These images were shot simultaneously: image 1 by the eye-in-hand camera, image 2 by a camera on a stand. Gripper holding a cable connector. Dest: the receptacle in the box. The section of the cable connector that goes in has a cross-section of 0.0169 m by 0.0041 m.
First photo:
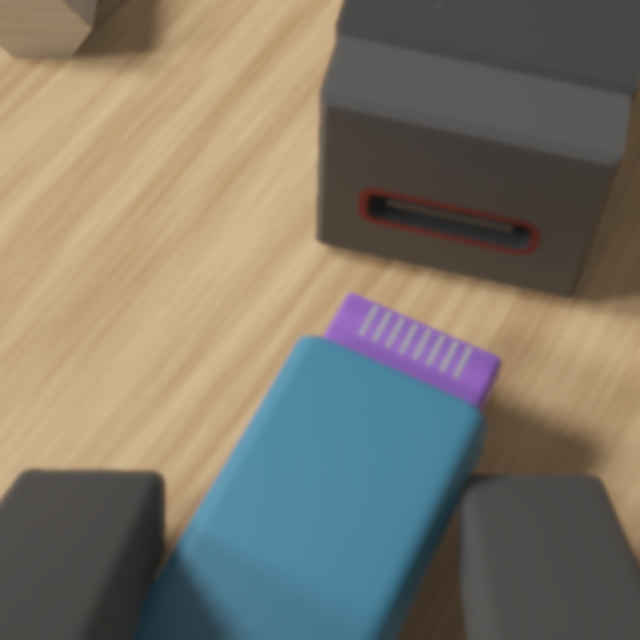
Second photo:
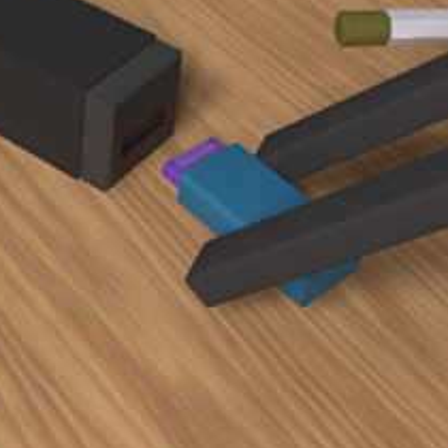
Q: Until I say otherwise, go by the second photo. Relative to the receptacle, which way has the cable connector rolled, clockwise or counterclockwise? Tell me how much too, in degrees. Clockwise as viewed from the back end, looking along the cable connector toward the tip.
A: 2° counterclockwise

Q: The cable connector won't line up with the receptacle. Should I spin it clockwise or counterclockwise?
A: Spin it 2° clockwise.

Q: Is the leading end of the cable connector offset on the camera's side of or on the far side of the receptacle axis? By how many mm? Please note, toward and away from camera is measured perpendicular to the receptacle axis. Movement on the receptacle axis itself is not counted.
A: 0.2 mm to the far side

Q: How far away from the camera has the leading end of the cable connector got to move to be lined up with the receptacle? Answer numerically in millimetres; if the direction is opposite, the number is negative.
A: -0.2

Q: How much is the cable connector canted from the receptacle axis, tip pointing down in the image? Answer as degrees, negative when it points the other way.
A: -10

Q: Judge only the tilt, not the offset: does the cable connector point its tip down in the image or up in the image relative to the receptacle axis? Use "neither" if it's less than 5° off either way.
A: up

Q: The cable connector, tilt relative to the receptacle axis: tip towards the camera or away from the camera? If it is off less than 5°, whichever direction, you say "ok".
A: away

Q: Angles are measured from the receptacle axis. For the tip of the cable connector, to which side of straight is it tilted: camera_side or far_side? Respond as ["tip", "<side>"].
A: ["tip", "far_side"]
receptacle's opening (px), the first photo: (448,222)
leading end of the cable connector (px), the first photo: (424,332)
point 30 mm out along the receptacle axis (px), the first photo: (385,492)
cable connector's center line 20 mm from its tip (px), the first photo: (330,510)
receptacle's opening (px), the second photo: (144,132)
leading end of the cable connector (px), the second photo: (187,155)
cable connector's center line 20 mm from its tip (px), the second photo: (244,202)
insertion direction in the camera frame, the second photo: [-0.79, -0.37, 0.49]
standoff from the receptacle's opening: 13.2 mm
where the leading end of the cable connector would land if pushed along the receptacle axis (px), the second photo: (144,132)
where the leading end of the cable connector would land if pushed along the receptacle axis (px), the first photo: (449,223)

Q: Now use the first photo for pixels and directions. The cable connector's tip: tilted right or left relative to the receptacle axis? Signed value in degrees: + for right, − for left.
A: 13
